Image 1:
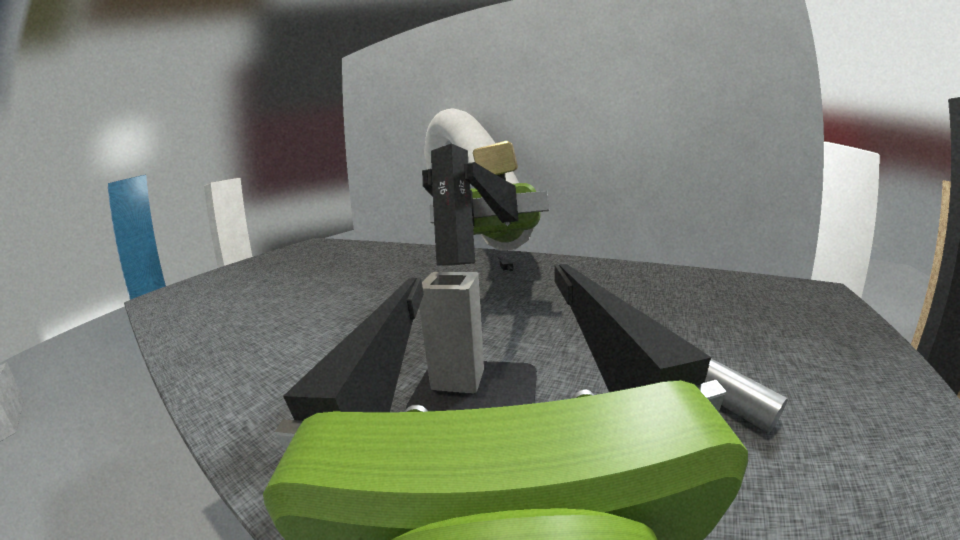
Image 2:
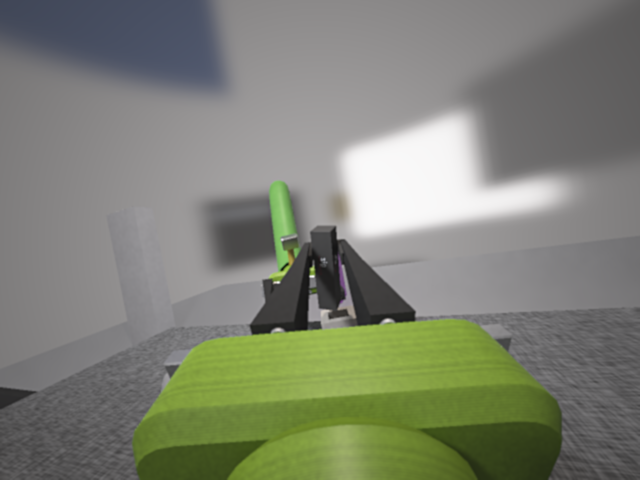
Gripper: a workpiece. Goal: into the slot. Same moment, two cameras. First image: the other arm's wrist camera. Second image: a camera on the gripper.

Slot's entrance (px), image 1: (448, 279)
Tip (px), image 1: (456, 264)
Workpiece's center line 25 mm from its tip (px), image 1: (453, 223)
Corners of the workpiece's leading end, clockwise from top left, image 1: (437, 265), (458, 263), (474, 263), (453, 265)
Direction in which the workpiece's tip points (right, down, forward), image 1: [0.07, 1.00, -0.02]
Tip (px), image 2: (330, 304)
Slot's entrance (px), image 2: (338, 313)
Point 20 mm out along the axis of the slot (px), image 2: (334, 292)
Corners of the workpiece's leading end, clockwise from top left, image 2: (325, 298), (341, 300), (336, 311), (319, 308)
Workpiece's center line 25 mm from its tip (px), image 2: (328, 280)
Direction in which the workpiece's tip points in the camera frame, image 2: [0.09, 0.94, 0.32]
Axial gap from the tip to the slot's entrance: 9.7 mm
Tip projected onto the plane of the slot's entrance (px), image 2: (332, 315)
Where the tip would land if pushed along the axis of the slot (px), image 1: (457, 279)

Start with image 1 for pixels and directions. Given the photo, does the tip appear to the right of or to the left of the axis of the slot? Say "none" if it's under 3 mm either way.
Right

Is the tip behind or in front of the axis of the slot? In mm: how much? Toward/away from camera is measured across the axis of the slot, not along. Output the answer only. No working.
1.1 mm in front

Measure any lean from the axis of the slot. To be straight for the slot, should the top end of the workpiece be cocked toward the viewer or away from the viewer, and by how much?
Toward the viewer, 18°

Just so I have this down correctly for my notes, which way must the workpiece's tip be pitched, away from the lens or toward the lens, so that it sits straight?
Away

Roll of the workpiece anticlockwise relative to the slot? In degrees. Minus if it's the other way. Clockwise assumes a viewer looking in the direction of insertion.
-22

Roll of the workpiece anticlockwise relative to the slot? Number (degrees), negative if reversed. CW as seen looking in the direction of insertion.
-22

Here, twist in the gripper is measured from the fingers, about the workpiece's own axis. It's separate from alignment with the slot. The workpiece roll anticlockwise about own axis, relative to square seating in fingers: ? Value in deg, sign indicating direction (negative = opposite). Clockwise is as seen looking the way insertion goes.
-20

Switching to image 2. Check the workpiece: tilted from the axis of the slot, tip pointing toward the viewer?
No

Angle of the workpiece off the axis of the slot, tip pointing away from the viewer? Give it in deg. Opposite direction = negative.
18
